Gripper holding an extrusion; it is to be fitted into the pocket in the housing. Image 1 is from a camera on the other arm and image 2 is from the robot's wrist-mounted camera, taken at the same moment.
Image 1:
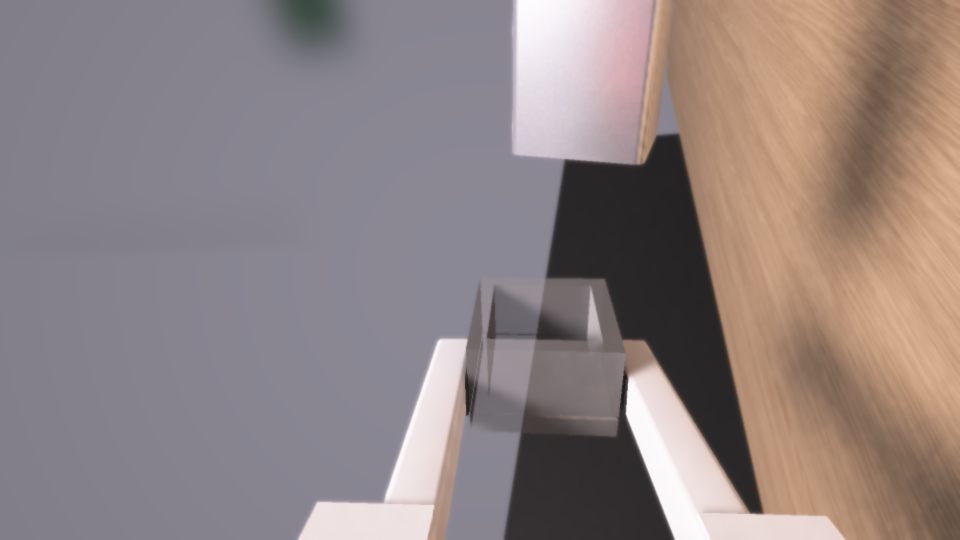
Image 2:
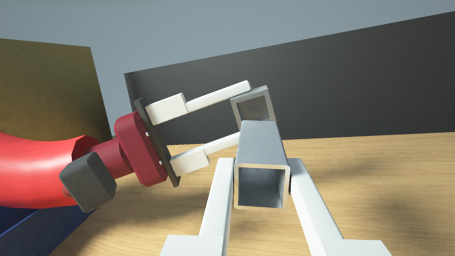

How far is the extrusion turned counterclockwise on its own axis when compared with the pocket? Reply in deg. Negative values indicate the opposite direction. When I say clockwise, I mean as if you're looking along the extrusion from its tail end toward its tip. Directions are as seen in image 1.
-17
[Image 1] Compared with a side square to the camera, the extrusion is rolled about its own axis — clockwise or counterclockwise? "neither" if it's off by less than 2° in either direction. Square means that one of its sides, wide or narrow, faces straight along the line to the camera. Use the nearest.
clockwise
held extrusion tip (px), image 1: (587, 143)
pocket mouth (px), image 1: (542, 310)
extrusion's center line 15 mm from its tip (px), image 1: (592, 79)
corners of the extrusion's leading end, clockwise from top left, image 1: (509, 154), (545, 127), (656, 134), (643, 165)
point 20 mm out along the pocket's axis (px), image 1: (544, 246)
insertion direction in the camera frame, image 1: [0.04, 0.90, 0.44]
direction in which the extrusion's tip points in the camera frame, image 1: [0.02, 0.88, 0.47]
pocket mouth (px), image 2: (253, 112)
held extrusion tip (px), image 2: (258, 137)
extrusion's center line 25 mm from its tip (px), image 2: (259, 149)
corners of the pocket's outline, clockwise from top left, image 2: (235, 103), (264, 95), (271, 122), (244, 129)
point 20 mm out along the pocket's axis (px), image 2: (254, 118)
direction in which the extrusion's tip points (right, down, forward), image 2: [0.11, -0.33, 0.94]
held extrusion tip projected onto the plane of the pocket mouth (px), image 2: (256, 121)
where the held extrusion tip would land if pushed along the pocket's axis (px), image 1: (577, 310)
